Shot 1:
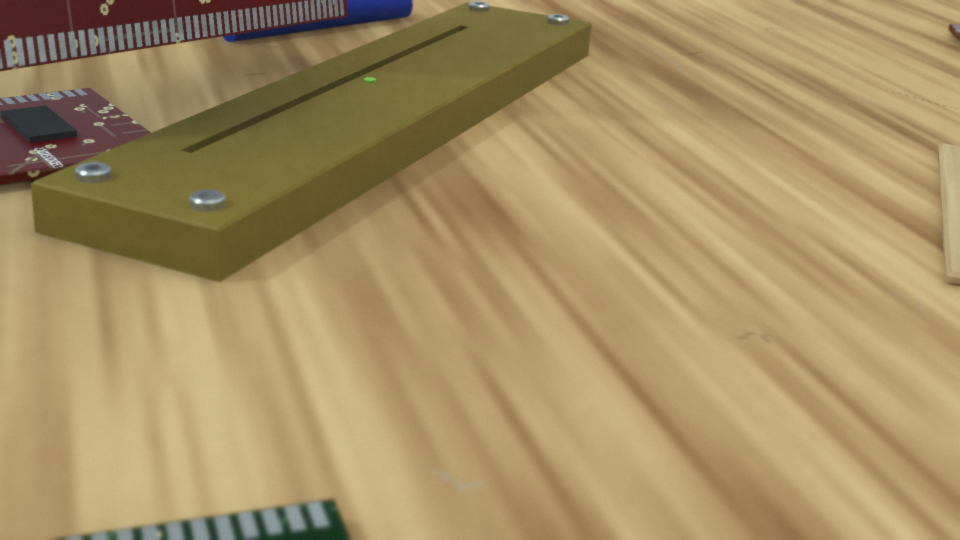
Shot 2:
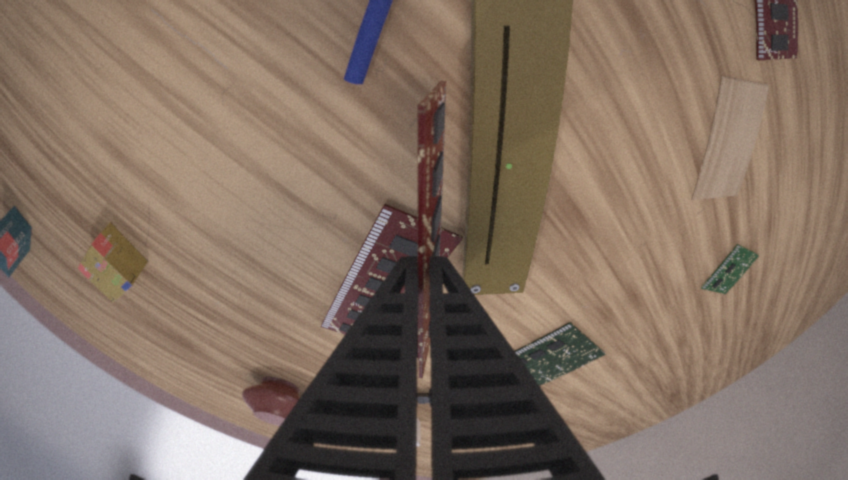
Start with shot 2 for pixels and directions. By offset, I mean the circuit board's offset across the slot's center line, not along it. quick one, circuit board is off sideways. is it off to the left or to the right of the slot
to the left

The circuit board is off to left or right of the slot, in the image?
Left

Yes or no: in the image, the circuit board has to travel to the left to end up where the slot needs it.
No

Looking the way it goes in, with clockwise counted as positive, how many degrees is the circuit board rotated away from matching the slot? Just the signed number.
+2

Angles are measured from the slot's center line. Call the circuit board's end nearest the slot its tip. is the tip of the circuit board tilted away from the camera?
yes

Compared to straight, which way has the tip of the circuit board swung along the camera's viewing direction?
Away from the camera

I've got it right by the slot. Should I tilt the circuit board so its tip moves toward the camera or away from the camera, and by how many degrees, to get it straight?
Tip toward the camera, 8°

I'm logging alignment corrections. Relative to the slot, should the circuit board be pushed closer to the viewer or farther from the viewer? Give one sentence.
It should be pushed closer to the viewer.

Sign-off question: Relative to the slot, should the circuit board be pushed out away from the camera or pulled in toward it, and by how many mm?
In toward the camera, 11.8 mm

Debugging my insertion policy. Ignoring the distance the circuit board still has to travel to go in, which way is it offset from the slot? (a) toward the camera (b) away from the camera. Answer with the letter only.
b

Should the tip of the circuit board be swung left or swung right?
It should be swung left.

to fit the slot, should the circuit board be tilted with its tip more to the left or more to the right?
left

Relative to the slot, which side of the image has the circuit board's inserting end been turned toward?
Right
